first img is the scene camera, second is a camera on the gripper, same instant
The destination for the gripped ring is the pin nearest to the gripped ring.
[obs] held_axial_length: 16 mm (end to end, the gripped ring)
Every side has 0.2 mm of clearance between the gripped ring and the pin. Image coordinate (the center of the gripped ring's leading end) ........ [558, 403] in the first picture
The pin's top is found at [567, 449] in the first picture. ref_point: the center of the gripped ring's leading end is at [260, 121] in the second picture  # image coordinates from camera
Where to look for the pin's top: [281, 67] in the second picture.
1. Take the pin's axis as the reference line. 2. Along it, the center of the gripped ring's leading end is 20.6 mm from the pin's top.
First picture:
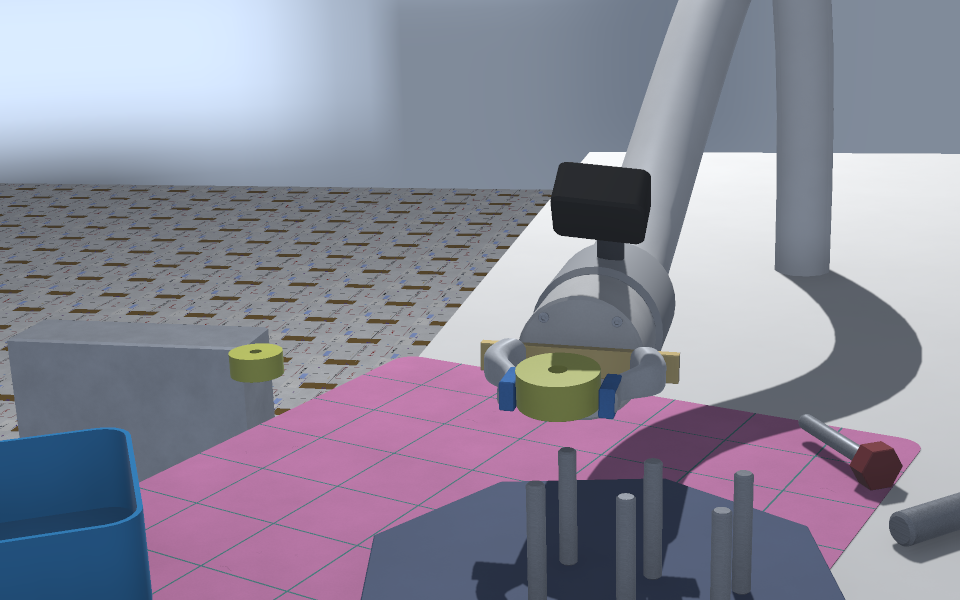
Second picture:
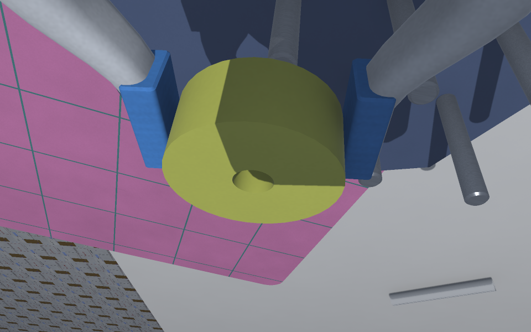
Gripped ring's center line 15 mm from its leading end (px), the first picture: [557, 371]
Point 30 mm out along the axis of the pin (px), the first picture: [566, 383]
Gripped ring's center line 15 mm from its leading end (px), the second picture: [253, 177]
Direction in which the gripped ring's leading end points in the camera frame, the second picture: [0.08, -0.82, 0.57]
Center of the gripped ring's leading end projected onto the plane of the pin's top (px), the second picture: [268, 65]
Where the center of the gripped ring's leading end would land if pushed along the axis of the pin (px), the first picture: [559, 449]
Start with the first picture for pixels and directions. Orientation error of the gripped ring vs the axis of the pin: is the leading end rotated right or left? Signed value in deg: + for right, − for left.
1
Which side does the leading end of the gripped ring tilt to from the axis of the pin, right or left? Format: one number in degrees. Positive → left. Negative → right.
-1
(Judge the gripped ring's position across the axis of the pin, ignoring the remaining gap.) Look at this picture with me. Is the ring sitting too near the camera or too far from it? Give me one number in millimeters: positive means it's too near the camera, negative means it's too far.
-0.9 mm
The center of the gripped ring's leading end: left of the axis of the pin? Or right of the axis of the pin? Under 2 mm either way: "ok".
Left
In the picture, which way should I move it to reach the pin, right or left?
right
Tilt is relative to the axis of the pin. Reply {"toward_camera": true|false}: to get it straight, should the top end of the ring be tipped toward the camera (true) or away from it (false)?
{"toward_camera": false}
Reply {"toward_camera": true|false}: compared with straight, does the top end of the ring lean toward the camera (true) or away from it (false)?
{"toward_camera": true}
